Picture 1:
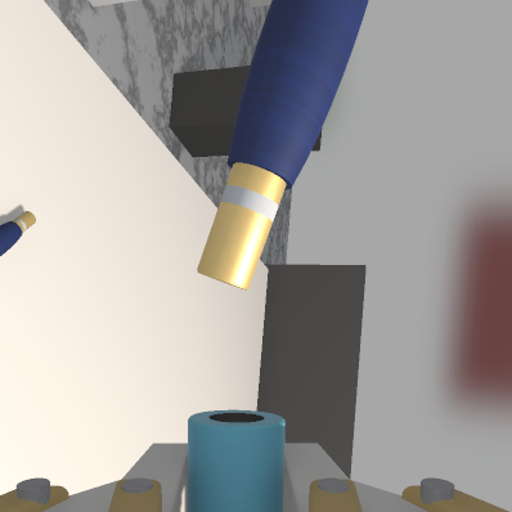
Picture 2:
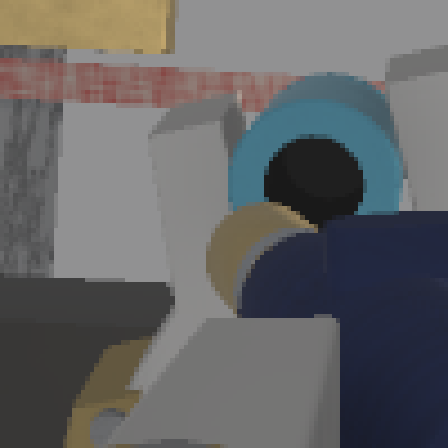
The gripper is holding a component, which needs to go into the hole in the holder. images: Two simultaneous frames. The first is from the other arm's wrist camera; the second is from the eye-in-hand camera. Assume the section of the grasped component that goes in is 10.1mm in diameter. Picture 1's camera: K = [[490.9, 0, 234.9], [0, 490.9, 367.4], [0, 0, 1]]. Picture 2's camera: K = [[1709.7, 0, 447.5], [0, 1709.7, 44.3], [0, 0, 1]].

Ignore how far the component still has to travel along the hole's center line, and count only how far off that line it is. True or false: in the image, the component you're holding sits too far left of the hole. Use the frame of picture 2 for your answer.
True
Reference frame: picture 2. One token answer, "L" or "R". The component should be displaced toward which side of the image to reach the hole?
R
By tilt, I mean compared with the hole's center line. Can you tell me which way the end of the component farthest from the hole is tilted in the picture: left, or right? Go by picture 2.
Right
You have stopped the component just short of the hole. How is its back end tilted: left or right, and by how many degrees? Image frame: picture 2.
Right, 19.4°
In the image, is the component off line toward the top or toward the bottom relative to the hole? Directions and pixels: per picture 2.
Toward the bottom
